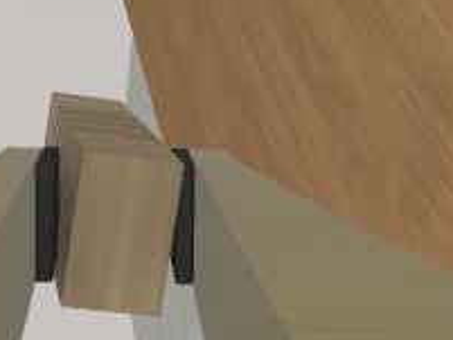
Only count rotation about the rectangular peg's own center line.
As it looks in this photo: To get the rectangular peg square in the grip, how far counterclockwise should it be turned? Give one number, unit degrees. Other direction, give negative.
8

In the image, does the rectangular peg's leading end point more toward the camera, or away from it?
away

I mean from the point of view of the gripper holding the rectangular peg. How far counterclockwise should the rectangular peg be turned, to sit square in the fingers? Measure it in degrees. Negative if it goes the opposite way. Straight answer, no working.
8

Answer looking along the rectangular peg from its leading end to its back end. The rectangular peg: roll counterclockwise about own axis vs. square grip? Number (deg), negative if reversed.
8

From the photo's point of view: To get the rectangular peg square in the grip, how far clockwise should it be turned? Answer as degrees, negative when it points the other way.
-8
